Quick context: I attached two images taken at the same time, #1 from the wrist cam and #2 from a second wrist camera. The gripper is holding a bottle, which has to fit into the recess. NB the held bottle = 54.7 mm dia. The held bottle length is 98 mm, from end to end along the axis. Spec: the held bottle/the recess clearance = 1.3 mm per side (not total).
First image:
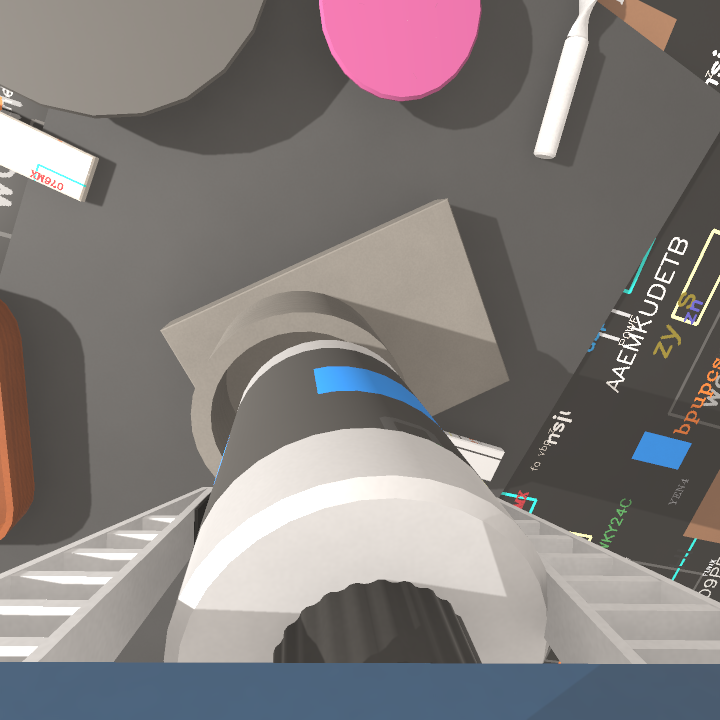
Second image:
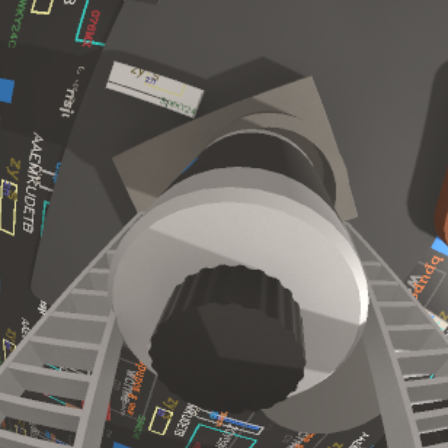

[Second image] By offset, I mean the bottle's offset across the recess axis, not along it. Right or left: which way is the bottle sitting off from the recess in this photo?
left

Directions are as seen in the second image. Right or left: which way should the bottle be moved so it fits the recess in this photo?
right

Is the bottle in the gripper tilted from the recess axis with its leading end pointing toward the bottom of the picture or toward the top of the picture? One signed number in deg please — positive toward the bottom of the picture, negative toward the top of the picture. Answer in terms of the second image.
-3

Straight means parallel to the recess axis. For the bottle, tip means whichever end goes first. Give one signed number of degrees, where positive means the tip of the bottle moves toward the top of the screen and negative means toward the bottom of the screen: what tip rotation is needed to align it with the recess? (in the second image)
-3

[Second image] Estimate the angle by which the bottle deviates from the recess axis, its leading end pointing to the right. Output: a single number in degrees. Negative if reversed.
0

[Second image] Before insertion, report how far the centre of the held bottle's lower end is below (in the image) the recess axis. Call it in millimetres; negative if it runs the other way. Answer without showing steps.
-0.8

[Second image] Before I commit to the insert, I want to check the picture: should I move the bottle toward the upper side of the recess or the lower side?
Move it toward the lower side in the picture.
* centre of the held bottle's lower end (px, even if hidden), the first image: [326, 423]
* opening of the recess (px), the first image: [304, 419]
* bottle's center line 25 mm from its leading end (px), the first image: [333, 459]
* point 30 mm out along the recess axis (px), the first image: [307, 467]
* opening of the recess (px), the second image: [269, 194]
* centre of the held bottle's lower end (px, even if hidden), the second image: [253, 193]
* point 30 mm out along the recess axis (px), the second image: [270, 217]
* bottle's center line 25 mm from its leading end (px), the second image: [250, 214]
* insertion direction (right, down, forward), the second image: [0.15, -0.39, 0.91]
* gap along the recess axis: 2.4 mm
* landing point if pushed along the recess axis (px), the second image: [253, 191]
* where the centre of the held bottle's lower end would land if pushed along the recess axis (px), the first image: [325, 419]
